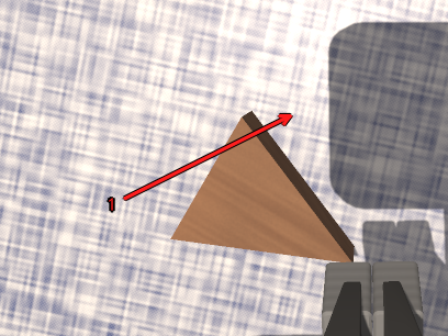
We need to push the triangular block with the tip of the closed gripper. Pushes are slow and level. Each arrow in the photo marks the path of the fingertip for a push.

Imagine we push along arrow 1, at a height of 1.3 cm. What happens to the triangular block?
It slides, and turns clockwise by about 30° (seen from above).

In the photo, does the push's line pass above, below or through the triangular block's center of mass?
Above it

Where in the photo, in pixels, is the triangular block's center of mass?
(259, 200)

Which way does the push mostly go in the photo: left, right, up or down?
right
